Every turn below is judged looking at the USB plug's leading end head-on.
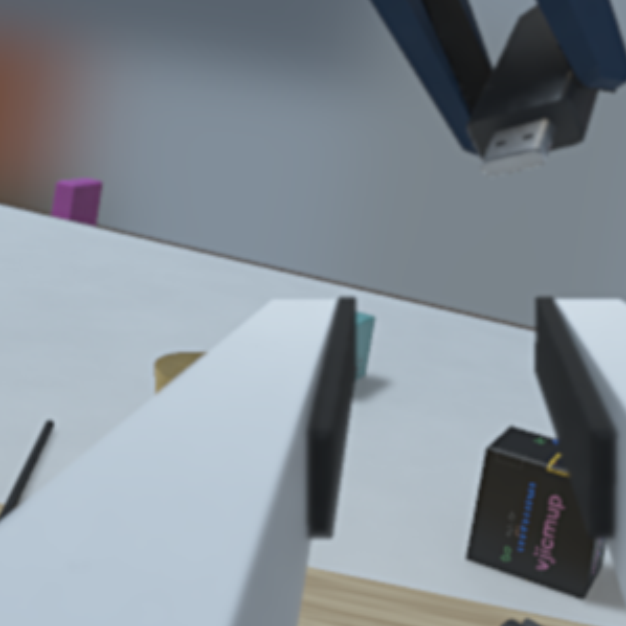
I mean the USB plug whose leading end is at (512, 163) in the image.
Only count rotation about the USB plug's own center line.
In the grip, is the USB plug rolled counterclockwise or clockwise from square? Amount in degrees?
clockwise, 17°
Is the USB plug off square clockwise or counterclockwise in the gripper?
clockwise
